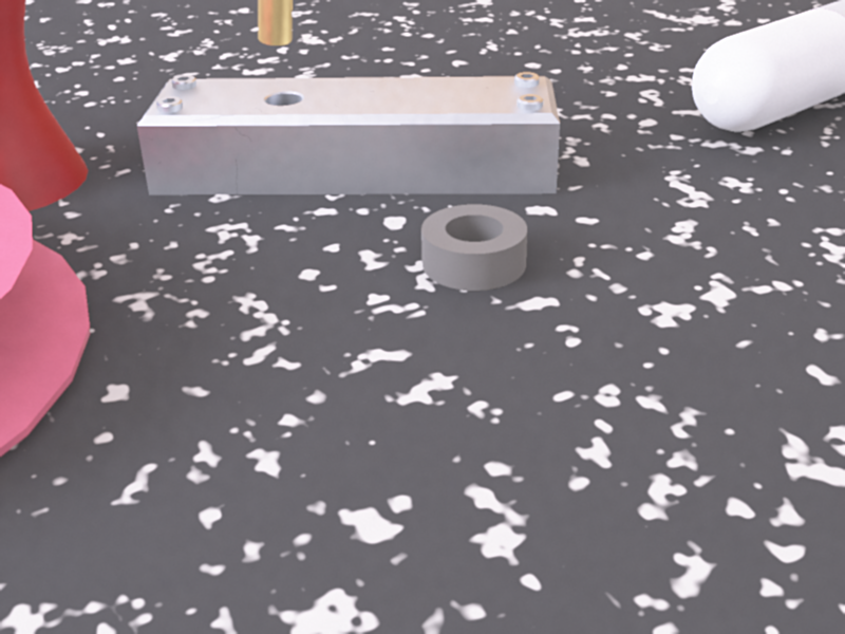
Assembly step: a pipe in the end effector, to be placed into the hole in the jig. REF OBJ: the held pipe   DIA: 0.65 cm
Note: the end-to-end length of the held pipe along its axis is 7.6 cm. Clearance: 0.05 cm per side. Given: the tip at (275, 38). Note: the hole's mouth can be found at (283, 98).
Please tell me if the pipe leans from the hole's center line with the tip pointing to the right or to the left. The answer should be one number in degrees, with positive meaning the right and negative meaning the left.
-6
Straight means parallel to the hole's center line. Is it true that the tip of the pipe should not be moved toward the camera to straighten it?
No
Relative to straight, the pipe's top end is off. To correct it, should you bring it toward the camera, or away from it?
away
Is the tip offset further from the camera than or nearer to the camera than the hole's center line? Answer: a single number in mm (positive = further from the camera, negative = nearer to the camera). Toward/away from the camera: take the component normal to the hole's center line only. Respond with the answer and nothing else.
0
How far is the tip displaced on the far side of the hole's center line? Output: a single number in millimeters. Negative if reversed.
0
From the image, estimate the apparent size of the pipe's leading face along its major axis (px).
33
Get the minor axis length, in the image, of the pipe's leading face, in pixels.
14
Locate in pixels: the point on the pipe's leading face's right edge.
(291, 38)
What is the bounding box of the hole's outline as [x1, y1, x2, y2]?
[265, 91, 302, 105]
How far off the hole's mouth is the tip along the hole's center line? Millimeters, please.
12 mm
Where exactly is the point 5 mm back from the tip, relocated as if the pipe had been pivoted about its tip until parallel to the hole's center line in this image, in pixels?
(272, 13)
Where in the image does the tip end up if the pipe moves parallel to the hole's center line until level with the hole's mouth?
(280, 98)
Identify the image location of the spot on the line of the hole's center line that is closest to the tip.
(278, 38)
